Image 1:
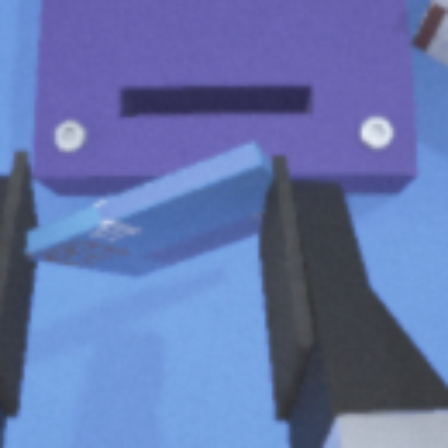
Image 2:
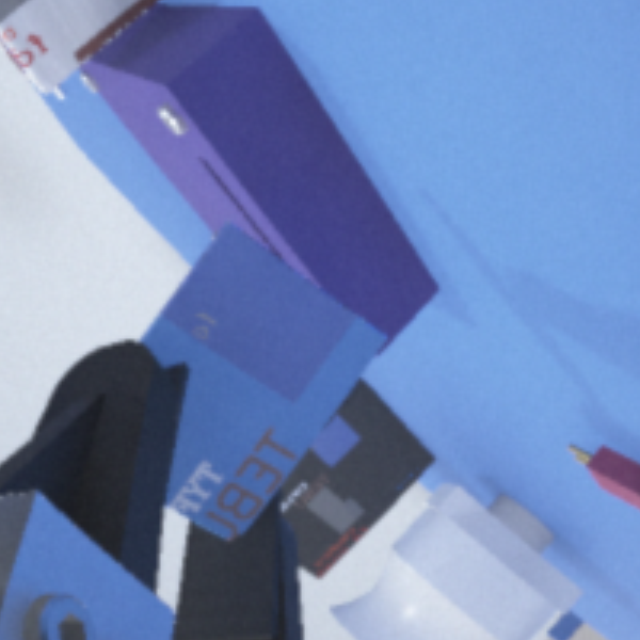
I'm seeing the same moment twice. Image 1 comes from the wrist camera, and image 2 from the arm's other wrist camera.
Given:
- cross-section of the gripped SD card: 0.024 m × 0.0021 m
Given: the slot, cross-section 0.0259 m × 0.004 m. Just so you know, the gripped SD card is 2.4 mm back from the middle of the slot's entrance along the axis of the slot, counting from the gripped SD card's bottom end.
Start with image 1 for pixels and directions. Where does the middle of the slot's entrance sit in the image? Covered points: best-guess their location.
[215, 99]
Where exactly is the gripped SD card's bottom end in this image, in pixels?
[220, 239]
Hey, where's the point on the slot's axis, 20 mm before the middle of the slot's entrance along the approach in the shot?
[203, 46]
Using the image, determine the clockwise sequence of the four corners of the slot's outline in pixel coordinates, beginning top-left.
[120, 88], [311, 84], [312, 113], [119, 116]
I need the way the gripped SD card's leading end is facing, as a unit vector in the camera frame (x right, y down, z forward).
[0.31, 0.06, 0.95]
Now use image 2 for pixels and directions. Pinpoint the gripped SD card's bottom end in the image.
[310, 281]
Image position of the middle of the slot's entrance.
[253, 225]
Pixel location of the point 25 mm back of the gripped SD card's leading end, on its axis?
[185, 451]
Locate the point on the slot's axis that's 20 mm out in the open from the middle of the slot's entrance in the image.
[149, 325]
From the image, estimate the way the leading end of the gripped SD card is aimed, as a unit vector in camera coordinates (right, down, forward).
[0.58, -0.79, 0.19]
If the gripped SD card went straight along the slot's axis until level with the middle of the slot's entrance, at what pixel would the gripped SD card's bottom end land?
[324, 266]
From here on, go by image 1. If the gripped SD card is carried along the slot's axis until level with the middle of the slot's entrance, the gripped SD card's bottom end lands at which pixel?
[221, 241]
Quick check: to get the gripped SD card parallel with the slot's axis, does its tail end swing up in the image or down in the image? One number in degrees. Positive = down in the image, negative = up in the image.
-1
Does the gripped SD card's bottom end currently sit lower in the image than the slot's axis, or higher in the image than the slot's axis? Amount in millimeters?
lower, 19.3 mm
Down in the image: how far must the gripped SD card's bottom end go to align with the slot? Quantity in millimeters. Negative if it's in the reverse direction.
-19.3
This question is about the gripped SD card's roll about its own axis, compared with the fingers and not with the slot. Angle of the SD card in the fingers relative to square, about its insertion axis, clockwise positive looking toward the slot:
-18°
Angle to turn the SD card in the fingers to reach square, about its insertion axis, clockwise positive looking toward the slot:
+18°
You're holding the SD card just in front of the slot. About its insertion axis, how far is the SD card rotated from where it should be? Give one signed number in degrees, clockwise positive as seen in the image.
-18°
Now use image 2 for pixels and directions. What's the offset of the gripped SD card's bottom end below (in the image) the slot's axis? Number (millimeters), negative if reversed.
10.0
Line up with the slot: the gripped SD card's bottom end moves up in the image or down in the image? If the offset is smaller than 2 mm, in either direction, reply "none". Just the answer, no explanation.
up
